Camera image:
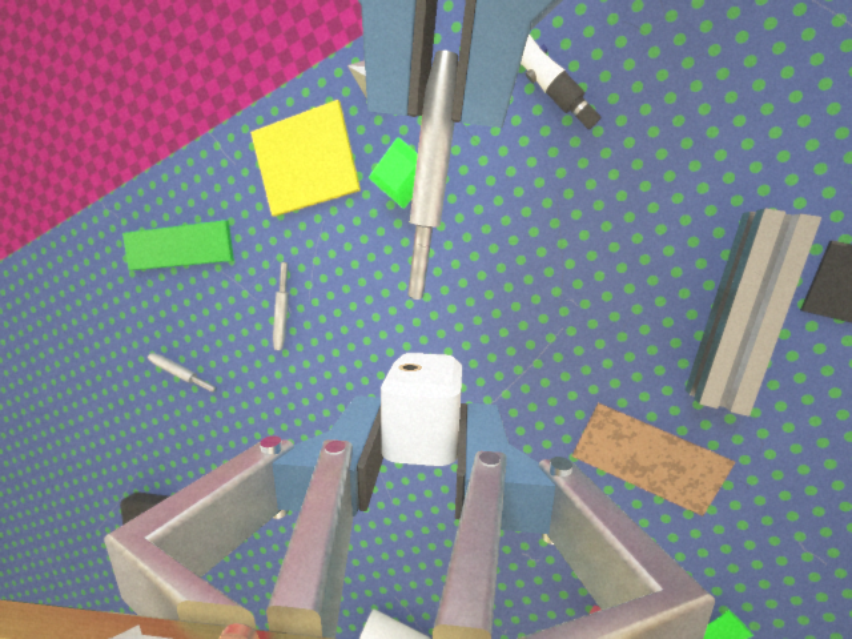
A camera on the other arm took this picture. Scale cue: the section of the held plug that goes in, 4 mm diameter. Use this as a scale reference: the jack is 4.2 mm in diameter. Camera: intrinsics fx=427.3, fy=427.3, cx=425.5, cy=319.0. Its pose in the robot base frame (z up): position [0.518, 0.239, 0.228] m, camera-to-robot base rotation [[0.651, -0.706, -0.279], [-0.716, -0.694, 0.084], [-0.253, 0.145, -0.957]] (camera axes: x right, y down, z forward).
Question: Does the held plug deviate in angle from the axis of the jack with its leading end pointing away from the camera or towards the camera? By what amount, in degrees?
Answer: 5° away

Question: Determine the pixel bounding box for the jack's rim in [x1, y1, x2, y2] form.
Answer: [402, 364, 417, 370]

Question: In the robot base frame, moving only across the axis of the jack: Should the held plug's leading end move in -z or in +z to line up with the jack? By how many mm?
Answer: 6.0 mm -z

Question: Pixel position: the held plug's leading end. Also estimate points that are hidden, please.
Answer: (415, 297)

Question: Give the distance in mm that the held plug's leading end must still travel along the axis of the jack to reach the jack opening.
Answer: 20.5 mm

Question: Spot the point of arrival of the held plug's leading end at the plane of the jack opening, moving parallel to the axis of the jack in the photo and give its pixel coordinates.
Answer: (413, 376)

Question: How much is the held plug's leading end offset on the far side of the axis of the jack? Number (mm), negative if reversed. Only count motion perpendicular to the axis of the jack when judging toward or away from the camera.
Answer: -6.6

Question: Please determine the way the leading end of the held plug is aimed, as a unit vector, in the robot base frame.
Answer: [-0.84, -0.53, -0.13]

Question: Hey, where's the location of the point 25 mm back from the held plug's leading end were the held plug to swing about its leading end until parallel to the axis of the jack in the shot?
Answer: (417, 192)

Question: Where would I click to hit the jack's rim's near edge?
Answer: (410, 370)

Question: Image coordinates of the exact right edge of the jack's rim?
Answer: (417, 367)

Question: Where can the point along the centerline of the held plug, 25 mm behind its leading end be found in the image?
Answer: (428, 193)

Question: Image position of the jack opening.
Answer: (410, 367)

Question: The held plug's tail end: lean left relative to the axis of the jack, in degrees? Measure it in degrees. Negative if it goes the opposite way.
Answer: -6

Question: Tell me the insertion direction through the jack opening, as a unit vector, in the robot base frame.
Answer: [-0.77, -0.64, -0.07]

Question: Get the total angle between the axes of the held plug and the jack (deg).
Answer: 8
